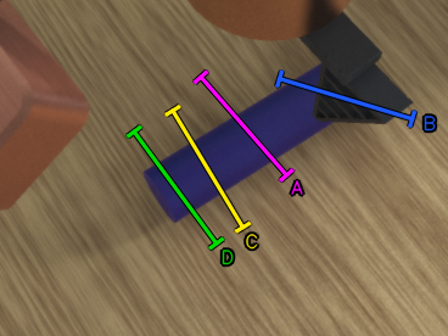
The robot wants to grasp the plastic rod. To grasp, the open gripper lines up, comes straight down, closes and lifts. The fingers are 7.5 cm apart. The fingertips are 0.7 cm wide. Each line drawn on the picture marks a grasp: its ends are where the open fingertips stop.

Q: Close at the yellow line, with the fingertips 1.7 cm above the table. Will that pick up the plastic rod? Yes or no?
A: Yes
